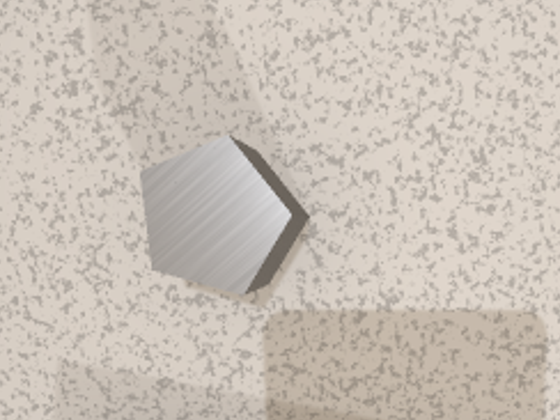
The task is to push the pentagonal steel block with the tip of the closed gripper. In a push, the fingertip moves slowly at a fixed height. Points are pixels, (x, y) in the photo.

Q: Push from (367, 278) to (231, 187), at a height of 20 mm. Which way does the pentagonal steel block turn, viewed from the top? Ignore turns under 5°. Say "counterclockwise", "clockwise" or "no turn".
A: counterclockwise
